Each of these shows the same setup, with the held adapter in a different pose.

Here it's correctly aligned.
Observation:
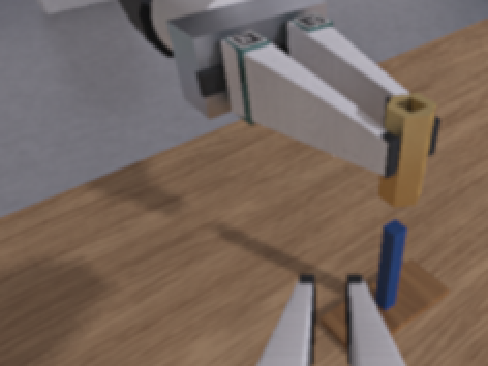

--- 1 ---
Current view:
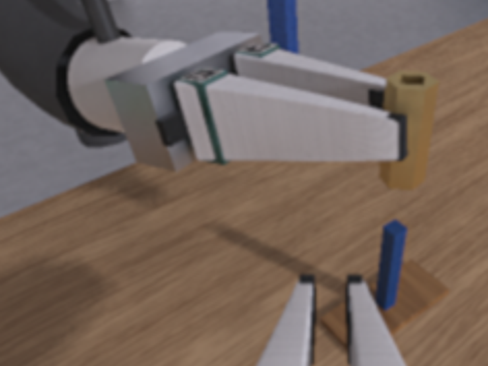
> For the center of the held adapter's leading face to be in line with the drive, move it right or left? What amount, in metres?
0.0000 m
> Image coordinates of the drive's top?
[395, 227]
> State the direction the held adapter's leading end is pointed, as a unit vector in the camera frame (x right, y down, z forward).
[0.00, 0.76, 0.64]

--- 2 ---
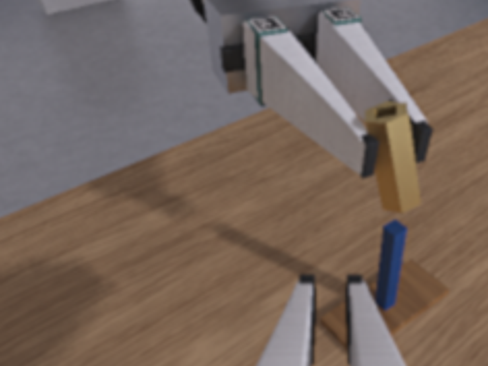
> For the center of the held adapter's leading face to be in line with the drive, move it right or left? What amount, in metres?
Left, 0.0012 m
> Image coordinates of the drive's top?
[395, 227]
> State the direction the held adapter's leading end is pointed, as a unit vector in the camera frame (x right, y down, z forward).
[0.23, 0.76, 0.61]

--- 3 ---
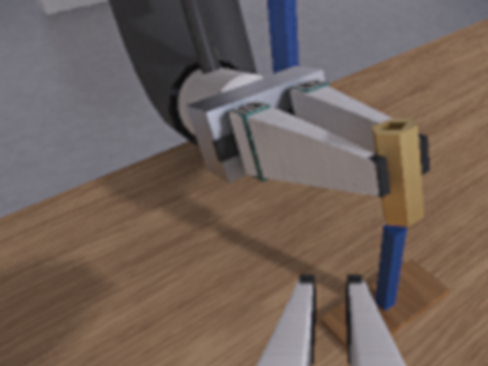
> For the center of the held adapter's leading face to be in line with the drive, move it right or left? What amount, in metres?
Left, 0.0033 m
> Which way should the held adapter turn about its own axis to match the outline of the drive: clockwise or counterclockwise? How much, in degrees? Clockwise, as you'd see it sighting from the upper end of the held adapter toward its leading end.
Clockwise, 28 degrees
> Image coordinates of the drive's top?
[395, 227]
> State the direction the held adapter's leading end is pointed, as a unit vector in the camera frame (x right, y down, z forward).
[0.17, 0.83, 0.54]

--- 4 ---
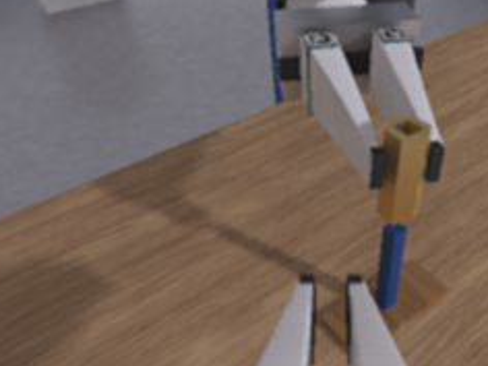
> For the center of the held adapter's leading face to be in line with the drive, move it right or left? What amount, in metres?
Right, 0.0001 m
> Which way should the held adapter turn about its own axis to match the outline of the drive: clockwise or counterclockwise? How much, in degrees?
0 degrees
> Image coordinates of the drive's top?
[395, 227]
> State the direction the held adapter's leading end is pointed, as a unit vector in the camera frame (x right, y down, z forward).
[-0.01, 0.71, 0.70]

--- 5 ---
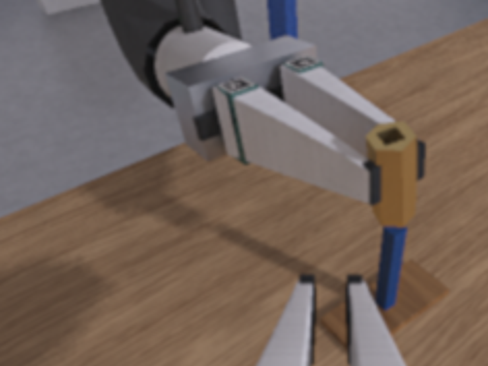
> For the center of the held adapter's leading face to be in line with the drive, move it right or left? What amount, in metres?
Right, 0.0015 m
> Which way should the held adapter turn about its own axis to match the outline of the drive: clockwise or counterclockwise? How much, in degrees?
Counterclockwise, 19 degrees
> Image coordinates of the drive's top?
[395, 227]
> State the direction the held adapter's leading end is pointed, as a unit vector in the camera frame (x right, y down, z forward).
[0.13, 0.64, 0.76]

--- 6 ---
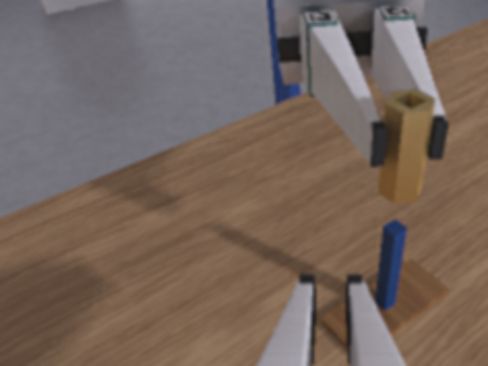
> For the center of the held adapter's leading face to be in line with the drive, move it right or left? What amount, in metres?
Right, 0.0001 m
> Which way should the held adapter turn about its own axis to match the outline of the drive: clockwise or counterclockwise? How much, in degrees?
0 degrees
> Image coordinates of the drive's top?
[395, 227]
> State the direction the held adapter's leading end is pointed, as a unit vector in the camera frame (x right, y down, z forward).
[0.01, 0.71, 0.70]
